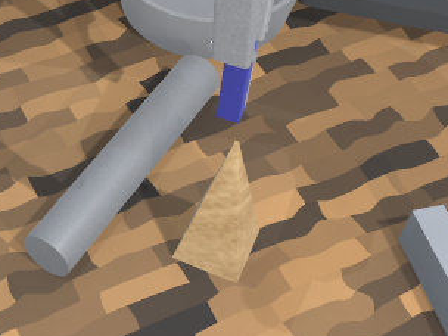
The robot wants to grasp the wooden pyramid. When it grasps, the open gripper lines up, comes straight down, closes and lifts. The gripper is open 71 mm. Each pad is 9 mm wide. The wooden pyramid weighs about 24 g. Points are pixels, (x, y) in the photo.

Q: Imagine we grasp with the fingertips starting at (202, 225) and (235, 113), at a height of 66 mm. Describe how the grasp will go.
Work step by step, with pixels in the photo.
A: Way in: clear.
The fingers overlap it by 20 mm from their tips.
Width at the pads: 9 mm
Once gripped, the pads press on it about 15° from head-on.
Weight: about 24 g
Center of mass: (221, 220), 3 mm horizontally from the middle of where it's gripped
The pads can hold that.
Answer: It's held firmly, and lifts cleanly.
